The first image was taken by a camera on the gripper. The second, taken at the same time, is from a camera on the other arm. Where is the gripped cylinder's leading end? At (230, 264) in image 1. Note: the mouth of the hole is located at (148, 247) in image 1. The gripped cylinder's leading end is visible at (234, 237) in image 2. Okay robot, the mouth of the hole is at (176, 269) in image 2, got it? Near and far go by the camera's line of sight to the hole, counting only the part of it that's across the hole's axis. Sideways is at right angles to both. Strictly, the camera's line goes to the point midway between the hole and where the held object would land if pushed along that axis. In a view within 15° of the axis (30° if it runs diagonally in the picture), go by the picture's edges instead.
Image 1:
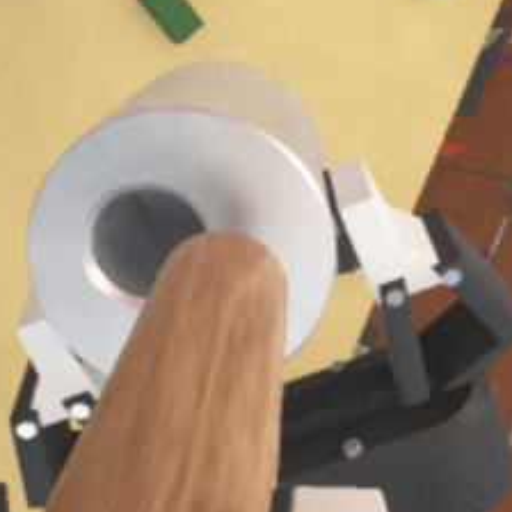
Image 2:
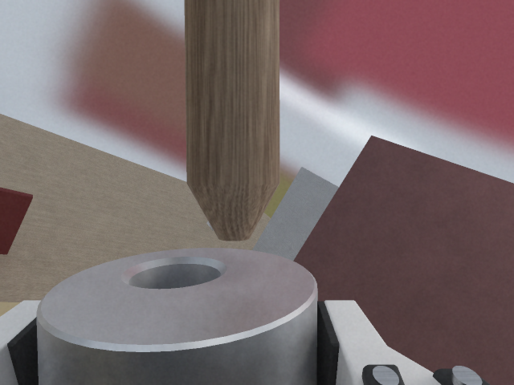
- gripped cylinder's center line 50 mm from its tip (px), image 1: (201, 375)
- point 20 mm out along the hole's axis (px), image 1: (130, 280)
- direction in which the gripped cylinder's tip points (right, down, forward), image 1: [-0.03, -0.27, 0.96]
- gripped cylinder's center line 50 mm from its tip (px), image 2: (232, 60)
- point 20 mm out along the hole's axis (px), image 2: (175, 205)
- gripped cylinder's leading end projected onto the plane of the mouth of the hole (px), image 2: (234, 277)
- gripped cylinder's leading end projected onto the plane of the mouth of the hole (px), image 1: (234, 246)
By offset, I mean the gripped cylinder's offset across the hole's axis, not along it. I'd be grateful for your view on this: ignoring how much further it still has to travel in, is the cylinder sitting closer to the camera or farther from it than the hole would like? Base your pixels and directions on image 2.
closer
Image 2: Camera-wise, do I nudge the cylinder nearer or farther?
farther
